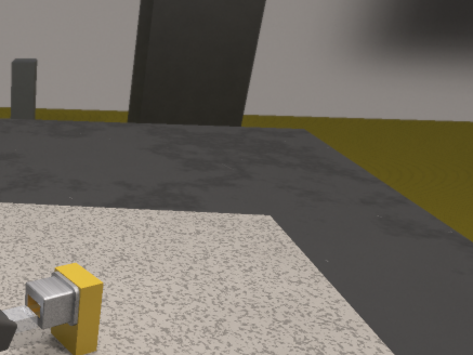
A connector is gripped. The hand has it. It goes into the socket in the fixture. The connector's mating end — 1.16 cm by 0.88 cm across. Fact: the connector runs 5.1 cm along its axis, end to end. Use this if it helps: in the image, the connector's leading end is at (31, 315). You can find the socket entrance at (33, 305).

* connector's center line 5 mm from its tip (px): (22, 318)
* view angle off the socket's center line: 64°
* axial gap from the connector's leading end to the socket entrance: 2 mm
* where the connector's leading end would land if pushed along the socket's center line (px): (34, 315)
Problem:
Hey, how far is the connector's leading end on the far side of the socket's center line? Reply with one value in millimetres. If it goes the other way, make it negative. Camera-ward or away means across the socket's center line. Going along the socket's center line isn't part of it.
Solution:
2
